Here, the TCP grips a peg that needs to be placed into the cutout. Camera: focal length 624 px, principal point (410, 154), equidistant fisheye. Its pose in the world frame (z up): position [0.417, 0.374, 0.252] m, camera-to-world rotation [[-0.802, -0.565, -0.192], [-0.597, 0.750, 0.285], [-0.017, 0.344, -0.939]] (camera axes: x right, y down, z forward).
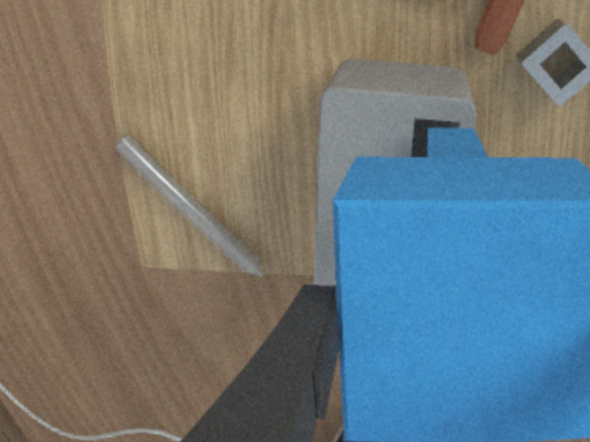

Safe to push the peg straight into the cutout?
No. Tilt the peg's rear end 9° further from the camera, pivoting on its tip. Roll it 5° clockwise, as seen from its rear end. Shift the peg 6 mm to the left and 1 mm nearer to the camera. Then guide it straight in.
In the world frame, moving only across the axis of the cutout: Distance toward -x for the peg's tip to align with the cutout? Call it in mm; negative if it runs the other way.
-5
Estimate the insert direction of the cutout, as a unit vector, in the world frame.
[0.00, 0.00, -1.00]
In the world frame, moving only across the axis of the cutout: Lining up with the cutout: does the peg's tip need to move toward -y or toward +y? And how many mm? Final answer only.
+y, 3 mm
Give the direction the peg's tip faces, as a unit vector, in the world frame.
[-0.10, 0.12, -0.99]
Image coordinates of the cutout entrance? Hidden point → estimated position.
(432, 164)
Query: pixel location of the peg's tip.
(450, 175)
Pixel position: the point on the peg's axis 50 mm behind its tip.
(457, 218)
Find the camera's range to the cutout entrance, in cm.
22.2 cm
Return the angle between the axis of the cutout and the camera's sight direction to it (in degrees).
21°
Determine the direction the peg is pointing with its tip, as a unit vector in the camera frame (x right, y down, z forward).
[0.02, -0.19, 0.98]
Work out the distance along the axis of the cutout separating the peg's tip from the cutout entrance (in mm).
10 mm
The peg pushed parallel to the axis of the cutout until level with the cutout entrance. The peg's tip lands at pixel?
(449, 165)
